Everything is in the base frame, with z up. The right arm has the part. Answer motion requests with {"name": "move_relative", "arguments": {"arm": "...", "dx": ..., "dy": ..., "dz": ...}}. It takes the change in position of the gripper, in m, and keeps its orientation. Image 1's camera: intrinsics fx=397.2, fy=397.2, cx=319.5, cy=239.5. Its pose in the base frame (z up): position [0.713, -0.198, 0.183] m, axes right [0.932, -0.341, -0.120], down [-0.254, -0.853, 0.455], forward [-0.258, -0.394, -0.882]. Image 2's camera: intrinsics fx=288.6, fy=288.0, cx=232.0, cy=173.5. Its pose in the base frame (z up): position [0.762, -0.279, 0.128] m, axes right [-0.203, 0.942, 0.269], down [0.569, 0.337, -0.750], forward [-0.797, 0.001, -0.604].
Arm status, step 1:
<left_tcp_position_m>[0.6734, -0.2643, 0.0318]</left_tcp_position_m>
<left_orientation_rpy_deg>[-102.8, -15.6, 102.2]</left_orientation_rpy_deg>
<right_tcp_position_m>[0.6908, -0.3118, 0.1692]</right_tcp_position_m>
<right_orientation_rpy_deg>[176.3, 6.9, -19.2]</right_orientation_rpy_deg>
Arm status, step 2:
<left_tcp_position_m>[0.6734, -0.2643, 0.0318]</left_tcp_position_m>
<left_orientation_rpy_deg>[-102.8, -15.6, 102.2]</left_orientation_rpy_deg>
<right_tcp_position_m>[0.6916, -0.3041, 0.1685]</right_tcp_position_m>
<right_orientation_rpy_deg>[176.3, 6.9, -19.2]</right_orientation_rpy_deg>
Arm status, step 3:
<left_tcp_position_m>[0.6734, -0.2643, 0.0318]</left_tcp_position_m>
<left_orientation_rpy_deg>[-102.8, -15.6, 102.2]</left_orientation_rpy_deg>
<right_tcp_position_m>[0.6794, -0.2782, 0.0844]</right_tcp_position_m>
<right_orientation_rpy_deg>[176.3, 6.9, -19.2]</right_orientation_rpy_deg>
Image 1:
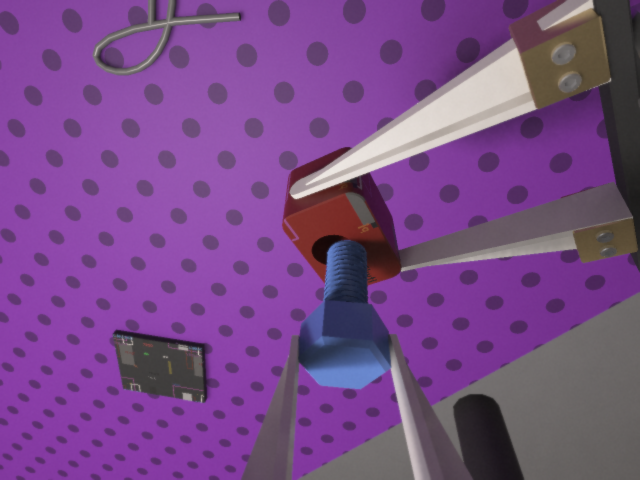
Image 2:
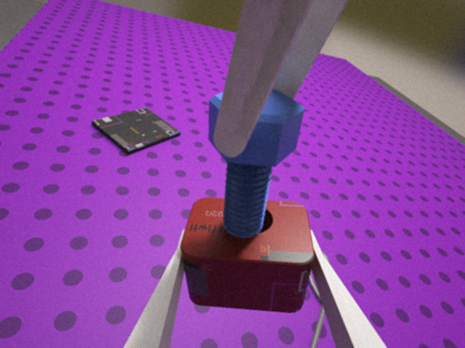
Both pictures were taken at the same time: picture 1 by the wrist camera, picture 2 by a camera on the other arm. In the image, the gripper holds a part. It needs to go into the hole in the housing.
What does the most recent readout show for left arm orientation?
[-102.8, -15.6, 102.2]
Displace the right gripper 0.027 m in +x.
{"name": "move_relative", "arguments": {"arm": "right", "dx": 0.0270, "dy": 0.0000, "dz": 0.0000}}
